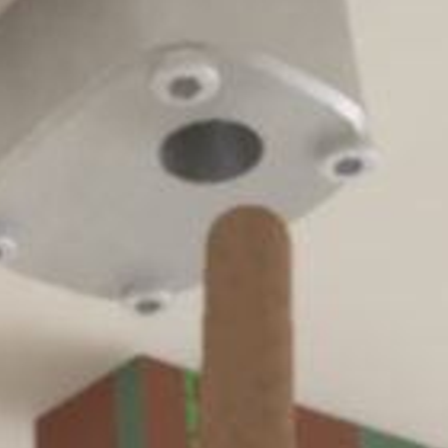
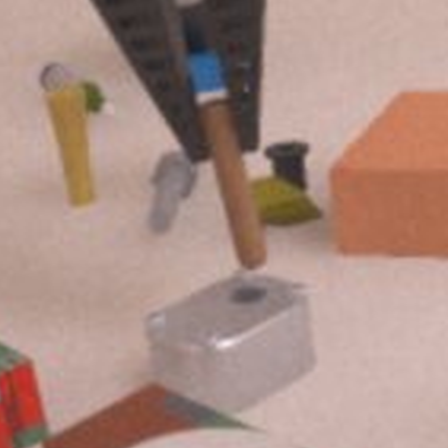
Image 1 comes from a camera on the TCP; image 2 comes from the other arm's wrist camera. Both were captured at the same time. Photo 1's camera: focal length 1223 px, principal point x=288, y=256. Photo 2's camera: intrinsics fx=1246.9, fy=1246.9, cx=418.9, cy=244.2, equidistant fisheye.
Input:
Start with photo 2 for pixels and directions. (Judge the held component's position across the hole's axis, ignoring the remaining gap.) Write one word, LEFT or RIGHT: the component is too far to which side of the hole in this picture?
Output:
RIGHT
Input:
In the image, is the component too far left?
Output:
No
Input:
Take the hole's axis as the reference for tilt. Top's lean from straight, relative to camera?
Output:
1.8° away from the camera.
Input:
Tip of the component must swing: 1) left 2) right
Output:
1
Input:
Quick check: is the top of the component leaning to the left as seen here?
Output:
Yes.
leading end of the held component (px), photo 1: x=249, y=212
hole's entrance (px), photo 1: x=211, y=152
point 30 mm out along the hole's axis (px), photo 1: x=240, y=428
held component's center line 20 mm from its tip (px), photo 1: x=247, y=399
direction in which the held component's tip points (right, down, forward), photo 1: [-0.01, -0.84, 0.54]
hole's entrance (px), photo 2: x=247, y=295
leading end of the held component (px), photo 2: x=255, y=268
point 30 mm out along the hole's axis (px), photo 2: x=233, y=192
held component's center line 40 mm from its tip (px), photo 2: x=220, y=128
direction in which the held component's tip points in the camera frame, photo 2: [0.18, 0.91, 0.37]
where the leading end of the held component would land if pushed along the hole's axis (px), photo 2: x=258, y=293
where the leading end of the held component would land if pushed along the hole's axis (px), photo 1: x=241, y=148
